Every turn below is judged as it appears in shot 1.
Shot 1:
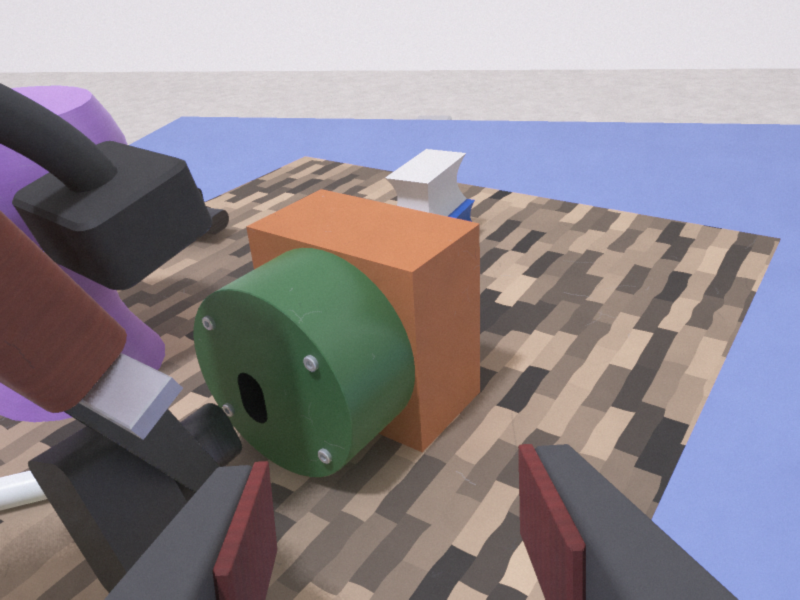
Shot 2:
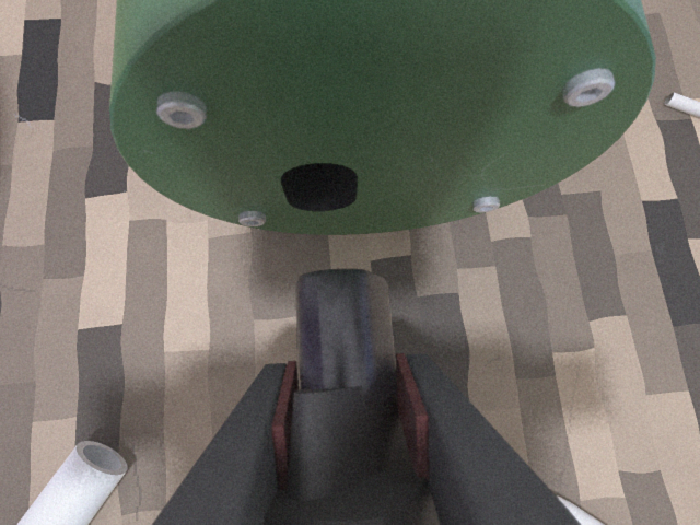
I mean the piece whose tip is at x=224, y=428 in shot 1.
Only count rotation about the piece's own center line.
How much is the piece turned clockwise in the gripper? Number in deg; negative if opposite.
-22
